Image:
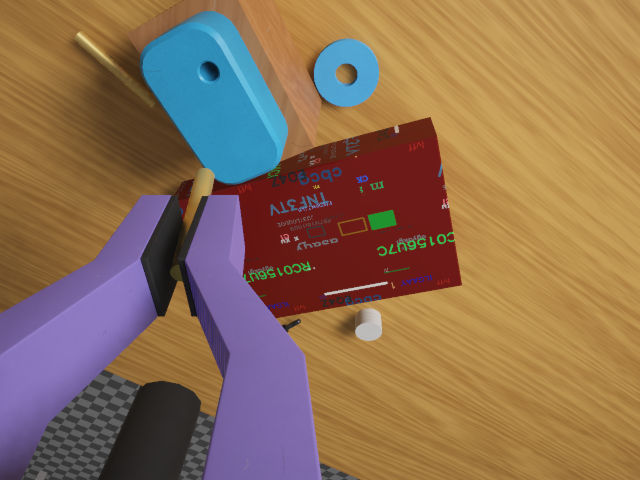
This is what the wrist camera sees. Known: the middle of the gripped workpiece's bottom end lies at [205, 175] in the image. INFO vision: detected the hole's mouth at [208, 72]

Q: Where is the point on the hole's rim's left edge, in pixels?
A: [199, 72]

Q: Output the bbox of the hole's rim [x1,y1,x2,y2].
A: [199, 62, 218, 82]

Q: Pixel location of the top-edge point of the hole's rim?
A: [207, 62]

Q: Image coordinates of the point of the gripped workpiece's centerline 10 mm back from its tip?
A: [201, 193]

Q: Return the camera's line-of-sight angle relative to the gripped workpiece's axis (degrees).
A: 33°

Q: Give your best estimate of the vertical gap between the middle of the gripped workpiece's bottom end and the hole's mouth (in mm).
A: 27.2 mm

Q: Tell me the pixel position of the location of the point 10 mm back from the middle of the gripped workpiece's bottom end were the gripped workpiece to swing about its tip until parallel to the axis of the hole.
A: [196, 191]

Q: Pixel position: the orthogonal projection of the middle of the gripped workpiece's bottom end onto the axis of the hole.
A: [184, 101]

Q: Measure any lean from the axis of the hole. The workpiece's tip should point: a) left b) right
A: b

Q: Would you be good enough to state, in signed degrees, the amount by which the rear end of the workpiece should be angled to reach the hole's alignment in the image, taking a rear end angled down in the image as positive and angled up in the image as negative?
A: -3°

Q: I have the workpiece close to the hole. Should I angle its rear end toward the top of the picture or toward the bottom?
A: Top

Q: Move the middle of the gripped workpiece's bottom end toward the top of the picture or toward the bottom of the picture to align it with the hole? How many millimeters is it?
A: Up, 24.3 mm

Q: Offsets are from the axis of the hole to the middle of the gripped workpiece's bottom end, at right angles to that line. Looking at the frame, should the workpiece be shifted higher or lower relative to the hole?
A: Higher
